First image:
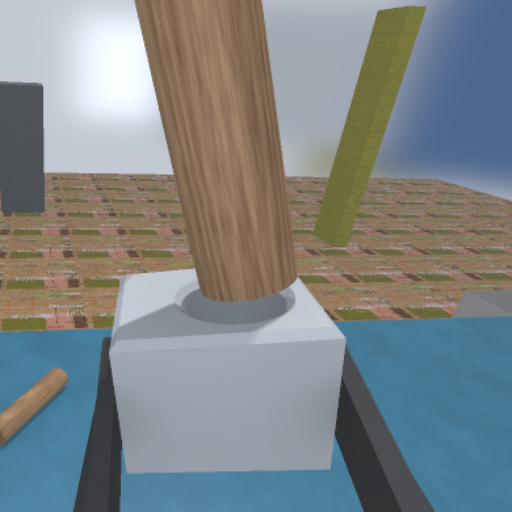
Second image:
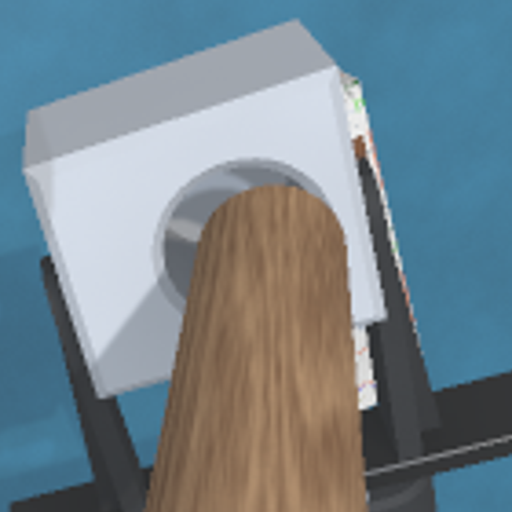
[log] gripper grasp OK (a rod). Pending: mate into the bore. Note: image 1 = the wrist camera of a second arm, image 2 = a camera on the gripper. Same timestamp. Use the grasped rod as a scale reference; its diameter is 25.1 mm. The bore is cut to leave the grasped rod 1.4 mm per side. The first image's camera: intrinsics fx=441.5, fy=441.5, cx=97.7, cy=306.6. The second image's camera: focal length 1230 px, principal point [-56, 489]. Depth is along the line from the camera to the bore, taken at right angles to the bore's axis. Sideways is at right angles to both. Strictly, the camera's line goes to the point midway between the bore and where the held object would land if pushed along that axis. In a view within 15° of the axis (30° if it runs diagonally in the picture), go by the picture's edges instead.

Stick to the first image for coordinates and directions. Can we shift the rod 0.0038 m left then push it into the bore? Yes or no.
No. Tilt the rod's tail end 9° right, pivoting on its tip. Then make that move, and slide it straight in.
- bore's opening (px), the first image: [232, 296]
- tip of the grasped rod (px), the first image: [247, 280]
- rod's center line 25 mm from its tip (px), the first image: [230, 188]
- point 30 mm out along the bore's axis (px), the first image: [231, 186]
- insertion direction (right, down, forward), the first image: [0.14, 0.89, 0.43]
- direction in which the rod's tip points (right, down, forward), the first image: [0.29, 0.88, 0.37]
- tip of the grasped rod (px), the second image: [270, 255]
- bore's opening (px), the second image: [244, 248]
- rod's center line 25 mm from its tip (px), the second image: [266, 314]
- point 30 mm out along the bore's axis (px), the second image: [268, 315]
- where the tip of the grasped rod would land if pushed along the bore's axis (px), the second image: [266, 246]
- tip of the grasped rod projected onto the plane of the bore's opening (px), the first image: [247, 296]

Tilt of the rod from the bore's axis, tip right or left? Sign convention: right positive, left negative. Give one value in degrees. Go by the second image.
9

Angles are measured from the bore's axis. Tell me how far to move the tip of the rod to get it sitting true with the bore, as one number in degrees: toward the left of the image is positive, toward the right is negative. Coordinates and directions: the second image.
9°
